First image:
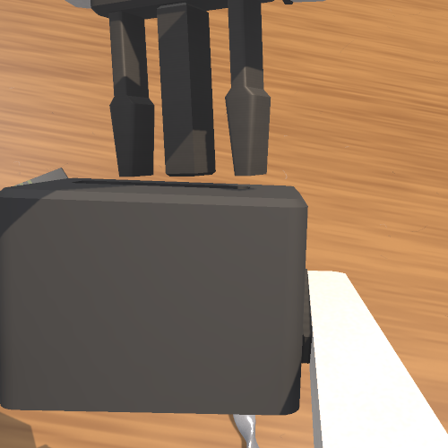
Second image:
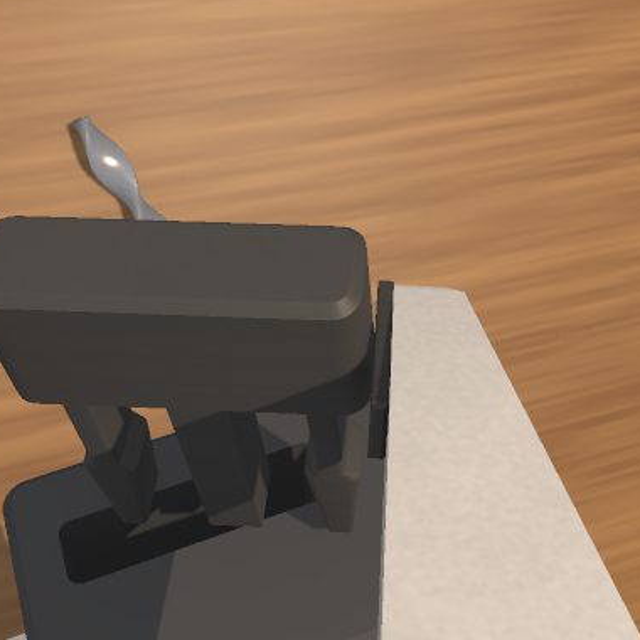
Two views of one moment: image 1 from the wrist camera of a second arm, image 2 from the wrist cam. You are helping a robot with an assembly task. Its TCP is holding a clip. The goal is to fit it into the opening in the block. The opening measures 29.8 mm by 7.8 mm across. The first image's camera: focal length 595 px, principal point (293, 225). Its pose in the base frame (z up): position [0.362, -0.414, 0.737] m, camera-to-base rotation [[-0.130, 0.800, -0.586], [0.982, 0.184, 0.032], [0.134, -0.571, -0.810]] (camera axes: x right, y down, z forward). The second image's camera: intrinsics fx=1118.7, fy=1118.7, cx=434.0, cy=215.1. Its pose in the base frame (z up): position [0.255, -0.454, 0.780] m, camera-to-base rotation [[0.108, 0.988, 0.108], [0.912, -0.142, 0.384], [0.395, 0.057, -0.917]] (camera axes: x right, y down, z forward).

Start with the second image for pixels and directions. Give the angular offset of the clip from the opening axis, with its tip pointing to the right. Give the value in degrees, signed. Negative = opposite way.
4
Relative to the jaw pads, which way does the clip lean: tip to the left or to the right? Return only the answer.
right
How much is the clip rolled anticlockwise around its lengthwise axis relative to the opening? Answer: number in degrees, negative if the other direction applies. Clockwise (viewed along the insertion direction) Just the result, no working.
-26
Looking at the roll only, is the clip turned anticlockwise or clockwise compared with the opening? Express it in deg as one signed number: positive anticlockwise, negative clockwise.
-26
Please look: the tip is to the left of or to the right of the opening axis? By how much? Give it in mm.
right, 5 mm
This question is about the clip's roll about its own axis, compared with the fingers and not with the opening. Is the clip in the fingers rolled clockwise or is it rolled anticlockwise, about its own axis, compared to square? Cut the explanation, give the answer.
clockwise
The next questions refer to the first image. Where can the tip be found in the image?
(191, 175)
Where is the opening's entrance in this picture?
(163, 184)
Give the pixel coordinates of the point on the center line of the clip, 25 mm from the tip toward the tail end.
(183, 23)
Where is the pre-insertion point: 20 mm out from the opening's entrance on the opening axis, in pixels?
(165, 66)
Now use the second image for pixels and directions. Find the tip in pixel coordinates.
(241, 500)
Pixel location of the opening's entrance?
(196, 509)
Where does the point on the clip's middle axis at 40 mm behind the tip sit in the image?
(175, 291)
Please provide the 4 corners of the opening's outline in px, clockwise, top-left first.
(56, 525), (310, 439), (332, 495), (69, 588)
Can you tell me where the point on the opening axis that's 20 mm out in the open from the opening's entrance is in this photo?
(175, 418)
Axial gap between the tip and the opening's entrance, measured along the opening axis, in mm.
2 mm
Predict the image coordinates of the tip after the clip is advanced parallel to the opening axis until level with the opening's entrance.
(242, 507)
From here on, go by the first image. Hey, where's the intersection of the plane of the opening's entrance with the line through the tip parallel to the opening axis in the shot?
(191, 186)
